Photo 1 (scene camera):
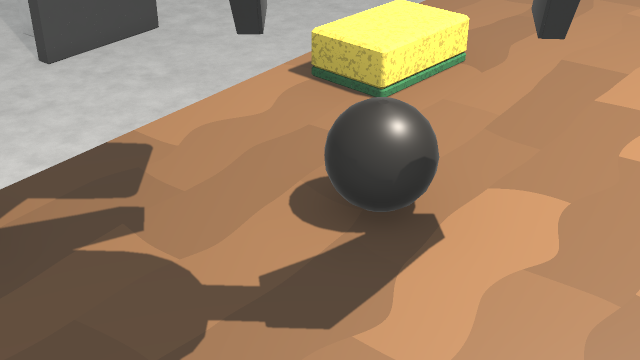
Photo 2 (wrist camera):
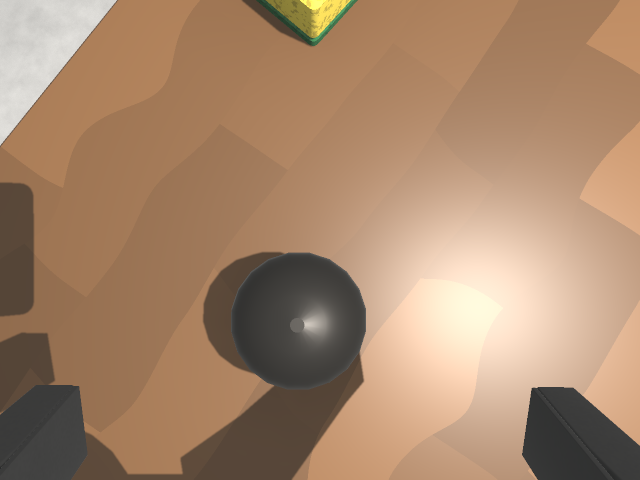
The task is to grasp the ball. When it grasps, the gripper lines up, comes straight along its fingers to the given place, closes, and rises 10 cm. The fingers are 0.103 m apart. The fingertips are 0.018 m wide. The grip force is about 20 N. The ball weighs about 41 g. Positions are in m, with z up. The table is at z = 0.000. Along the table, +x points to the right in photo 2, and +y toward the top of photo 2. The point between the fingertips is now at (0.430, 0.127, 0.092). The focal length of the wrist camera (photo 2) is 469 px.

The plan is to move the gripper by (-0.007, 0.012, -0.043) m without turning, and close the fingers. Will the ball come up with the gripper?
No
